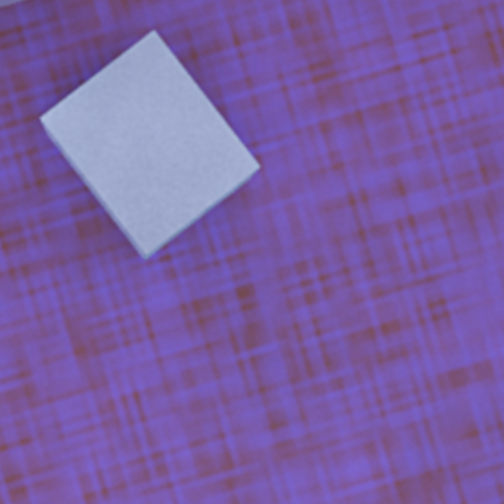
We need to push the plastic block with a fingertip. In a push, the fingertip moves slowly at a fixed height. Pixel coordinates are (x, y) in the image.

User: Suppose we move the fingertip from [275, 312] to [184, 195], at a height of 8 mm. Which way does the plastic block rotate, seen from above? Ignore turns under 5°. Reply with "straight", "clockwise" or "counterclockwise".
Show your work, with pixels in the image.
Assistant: In the image, it goes mostly up.
The center of mass is at [149, 149].
The push's line passes through the center of mass.
Pushing up, through the center of mass, slides it with almost no turn.
Answer: straight
